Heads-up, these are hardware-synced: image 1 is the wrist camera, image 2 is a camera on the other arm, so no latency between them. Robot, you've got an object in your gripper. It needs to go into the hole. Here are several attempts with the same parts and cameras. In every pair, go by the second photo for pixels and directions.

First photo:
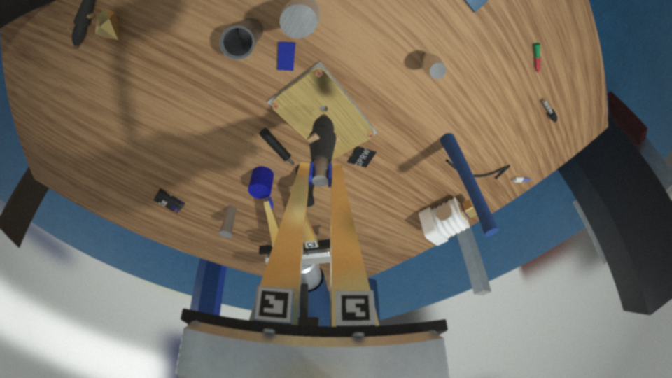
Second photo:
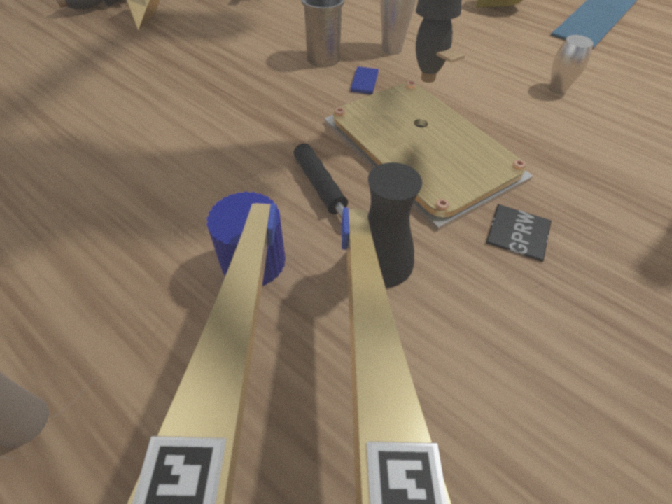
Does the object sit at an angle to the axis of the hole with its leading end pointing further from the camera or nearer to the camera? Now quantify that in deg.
4° nearer
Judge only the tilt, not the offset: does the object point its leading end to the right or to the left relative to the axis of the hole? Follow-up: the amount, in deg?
3° right
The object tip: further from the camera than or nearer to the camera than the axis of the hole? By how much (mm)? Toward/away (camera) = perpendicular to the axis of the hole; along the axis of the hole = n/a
6 mm further
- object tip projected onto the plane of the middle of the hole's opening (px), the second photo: (420, 117)
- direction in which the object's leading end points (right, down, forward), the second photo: [0.02, 0.67, 0.75]
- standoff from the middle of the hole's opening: 24 mm

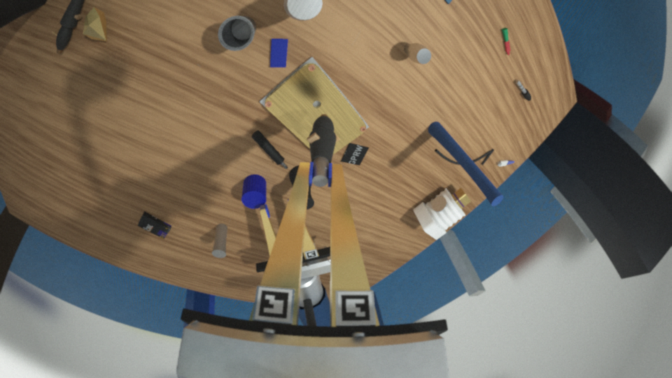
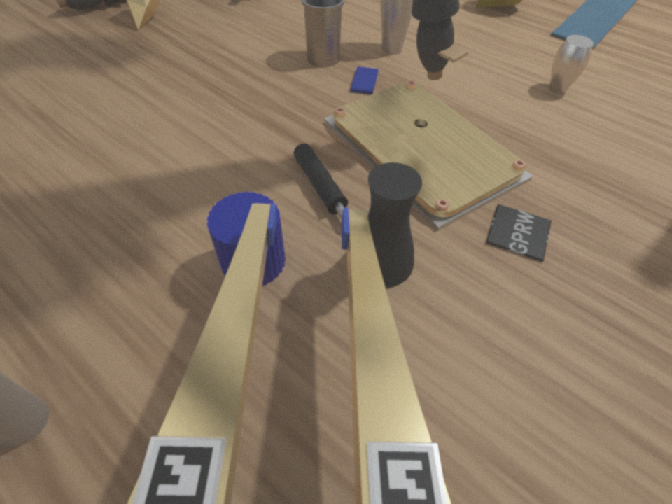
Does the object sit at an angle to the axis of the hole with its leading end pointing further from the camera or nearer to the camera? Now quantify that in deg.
4° further
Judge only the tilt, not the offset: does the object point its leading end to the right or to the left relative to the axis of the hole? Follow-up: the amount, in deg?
10° right
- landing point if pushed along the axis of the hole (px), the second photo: (424, 123)
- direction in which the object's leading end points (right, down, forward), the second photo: [0.18, 0.58, 0.80]
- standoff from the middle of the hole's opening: 30 mm
